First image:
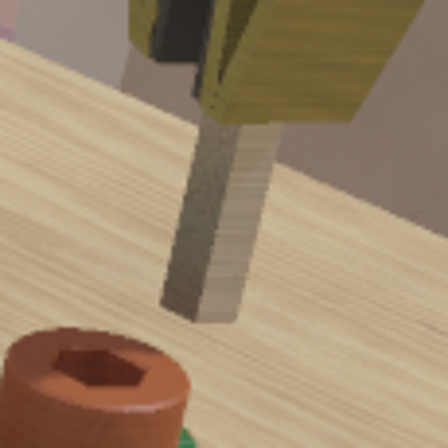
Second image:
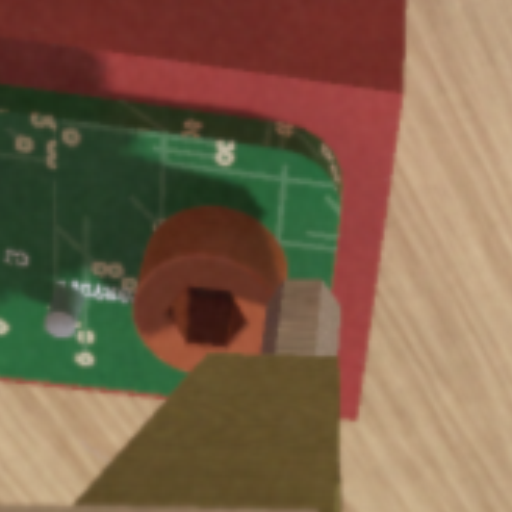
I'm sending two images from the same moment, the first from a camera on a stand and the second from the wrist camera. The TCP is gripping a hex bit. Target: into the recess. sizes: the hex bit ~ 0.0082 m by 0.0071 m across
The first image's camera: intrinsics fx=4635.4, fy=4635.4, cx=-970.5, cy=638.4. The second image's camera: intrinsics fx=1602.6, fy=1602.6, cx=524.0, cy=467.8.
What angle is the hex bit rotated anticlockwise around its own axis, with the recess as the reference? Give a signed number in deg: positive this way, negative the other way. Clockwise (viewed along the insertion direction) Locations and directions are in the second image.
6

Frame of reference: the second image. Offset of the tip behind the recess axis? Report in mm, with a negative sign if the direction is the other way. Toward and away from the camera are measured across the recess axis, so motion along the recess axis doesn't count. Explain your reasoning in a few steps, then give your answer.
The second image: tip at (304, 303), recess at (206, 318)
The first image: tip at (198, 308), recess at (98, 366)
Let g be the gap along the axis, d the offset away from the second image's camera, and s the offset to the right in the second image
s ≈ 10.5 mm
In the second image it looks -3.8 mm out along the axis: 0.58 g + 0.82 d - 0.04 s = -3.8
In the first image it looks 6.9 mm out along the axis: 0.91 g - 0.39 d + 0.13 s = 6.9
Solving: g = 3.3 mm, d = -6.5 mm
Answer: -6.5
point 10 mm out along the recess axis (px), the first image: (119, 267)
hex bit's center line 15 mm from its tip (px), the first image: (233, 160)
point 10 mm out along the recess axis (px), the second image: (196, 370)
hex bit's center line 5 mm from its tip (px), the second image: (301, 329)
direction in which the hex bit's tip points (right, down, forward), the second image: [-0.05, -0.64, 0.76]
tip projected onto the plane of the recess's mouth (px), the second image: (305, 287)
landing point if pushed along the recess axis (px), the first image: (191, 340)
